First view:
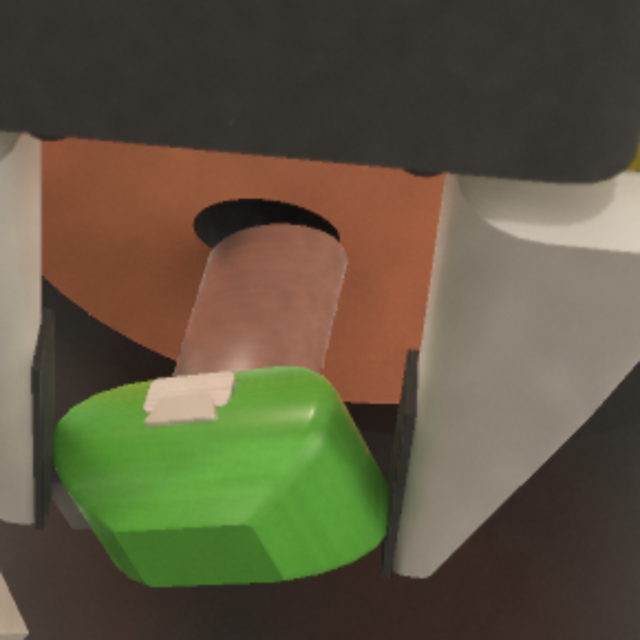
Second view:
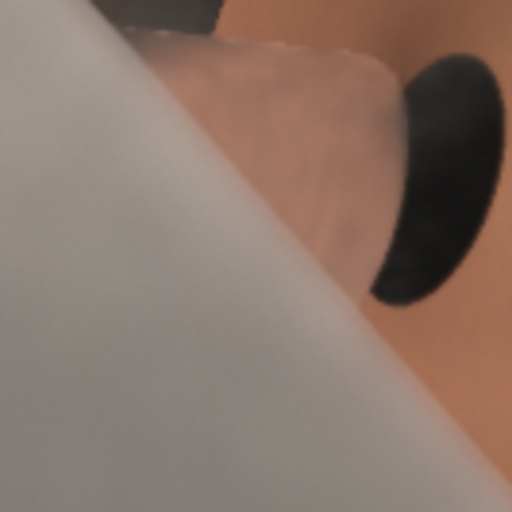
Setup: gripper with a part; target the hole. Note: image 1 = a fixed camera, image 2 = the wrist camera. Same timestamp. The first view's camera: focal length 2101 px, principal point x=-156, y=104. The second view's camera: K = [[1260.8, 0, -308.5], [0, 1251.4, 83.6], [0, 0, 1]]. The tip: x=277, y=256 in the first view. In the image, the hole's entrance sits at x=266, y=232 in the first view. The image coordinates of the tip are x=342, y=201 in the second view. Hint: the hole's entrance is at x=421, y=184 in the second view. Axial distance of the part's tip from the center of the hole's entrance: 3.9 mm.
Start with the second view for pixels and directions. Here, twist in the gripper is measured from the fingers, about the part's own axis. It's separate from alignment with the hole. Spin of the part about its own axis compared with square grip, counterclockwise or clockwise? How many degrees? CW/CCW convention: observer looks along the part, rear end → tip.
25 degrees counterclockwise
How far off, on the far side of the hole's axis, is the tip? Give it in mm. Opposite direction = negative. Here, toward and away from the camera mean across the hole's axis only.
1.4
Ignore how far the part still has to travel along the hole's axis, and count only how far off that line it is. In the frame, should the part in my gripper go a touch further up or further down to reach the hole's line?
up
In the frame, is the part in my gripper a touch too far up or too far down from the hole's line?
down
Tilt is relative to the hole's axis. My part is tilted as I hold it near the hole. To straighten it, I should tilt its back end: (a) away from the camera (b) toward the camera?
a
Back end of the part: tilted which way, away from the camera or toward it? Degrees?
Toward the camera, 3°
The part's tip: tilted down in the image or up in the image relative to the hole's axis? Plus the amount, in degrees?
4 degrees down
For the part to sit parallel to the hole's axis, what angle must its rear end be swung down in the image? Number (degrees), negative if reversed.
4
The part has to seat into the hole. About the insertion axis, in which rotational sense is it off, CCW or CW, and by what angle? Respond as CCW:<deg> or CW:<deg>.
CCW:25
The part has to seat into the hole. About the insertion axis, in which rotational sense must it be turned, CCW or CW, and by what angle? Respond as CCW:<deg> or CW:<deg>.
CW:25
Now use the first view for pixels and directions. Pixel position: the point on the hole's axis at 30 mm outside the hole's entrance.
x=240, y=410
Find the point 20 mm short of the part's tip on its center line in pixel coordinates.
x=246, y=373
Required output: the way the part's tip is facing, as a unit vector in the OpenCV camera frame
[0.33, -0.66, 0.68]
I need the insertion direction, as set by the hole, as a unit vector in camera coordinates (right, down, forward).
[0.24, -0.66, 0.71]
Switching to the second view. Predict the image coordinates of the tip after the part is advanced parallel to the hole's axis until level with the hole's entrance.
x=408, y=204
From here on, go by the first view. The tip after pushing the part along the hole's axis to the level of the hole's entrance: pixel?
x=280, y=234
